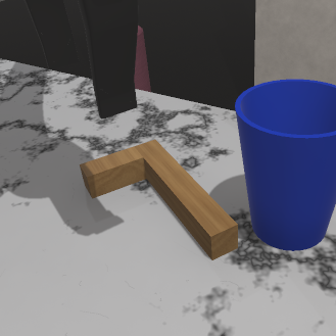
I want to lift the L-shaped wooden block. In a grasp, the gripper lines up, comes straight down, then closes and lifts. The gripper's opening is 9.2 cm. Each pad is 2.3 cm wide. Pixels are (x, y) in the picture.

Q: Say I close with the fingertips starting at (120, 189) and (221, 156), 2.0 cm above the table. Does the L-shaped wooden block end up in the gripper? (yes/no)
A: yes
